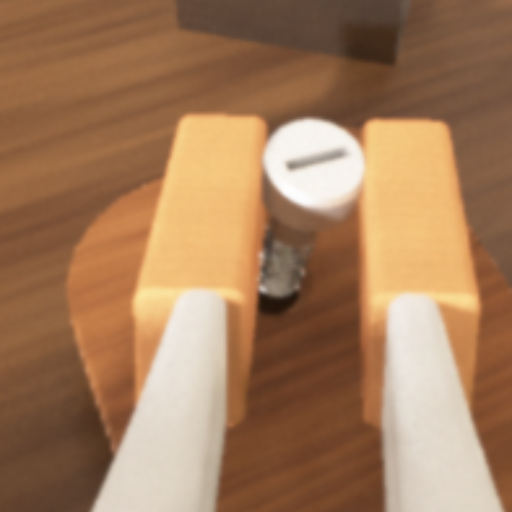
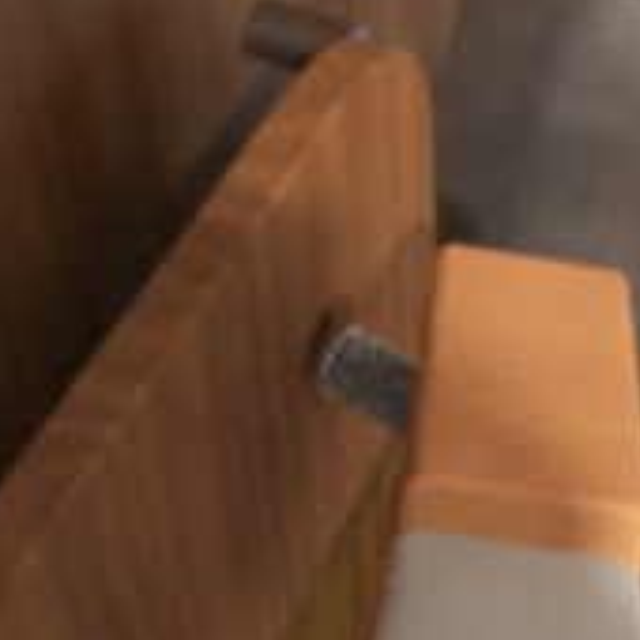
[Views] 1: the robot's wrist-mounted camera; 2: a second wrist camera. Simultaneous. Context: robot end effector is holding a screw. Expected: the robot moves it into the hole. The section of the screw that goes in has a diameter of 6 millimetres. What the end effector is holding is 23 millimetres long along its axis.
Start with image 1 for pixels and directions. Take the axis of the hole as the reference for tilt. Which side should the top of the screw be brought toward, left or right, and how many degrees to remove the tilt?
Left, 11°
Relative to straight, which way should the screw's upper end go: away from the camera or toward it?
Its upper end should go away from the camera.
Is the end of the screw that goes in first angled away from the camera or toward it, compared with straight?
away
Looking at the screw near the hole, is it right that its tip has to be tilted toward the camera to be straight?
Yes
